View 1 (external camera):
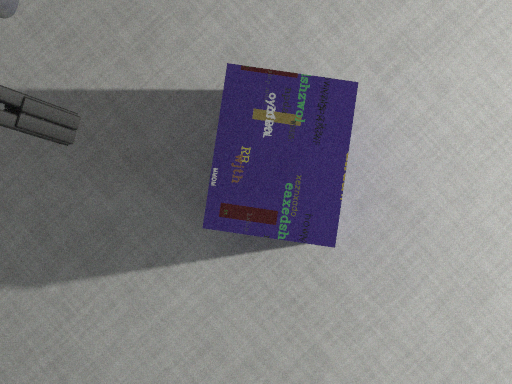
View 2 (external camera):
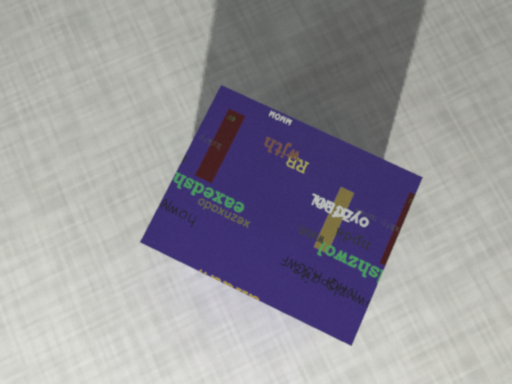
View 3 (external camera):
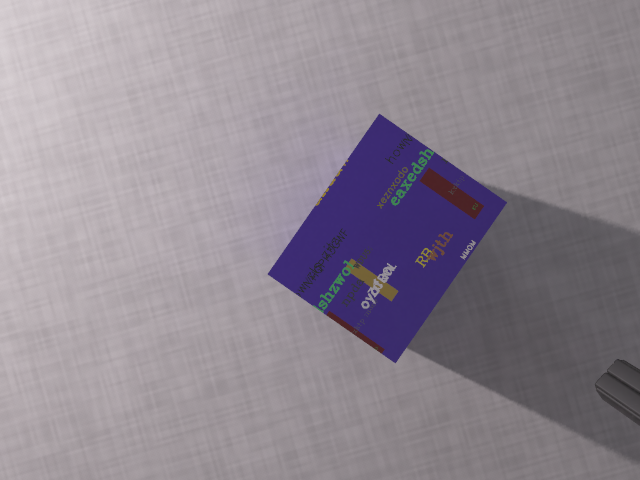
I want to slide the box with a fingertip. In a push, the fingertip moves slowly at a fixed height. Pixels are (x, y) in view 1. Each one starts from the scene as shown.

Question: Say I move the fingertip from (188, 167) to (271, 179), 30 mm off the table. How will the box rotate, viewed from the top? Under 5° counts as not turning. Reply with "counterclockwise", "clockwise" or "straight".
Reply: counterclockwise

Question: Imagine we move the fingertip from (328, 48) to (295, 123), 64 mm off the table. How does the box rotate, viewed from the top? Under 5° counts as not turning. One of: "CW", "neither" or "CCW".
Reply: neither

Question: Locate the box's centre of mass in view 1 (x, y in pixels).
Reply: (278, 160)
